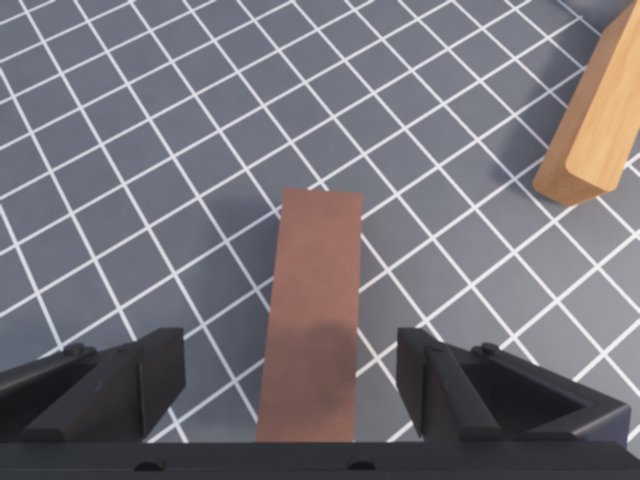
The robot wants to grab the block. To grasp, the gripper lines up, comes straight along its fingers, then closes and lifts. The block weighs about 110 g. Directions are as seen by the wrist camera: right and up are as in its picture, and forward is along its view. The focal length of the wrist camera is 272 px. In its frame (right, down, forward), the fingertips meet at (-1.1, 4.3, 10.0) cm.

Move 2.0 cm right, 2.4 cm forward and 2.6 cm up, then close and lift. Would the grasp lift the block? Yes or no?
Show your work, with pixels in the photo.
Open fingertips: (254, 276) and (425, 276)
Their height above the table: 2.6 cm
Way in: clear.
The fingers overlap it by 0.7 cm from their tips.
Width at the pads: 3.9 cm
Once gripped, the pads press on it about 5° from head-on.
Weight: about 110 g
Center of mass: (314, 306)
The pads can hold that.
Answer: Yes

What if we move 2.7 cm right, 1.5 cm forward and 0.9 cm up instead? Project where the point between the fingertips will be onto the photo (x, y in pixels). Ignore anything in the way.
(358, 319)
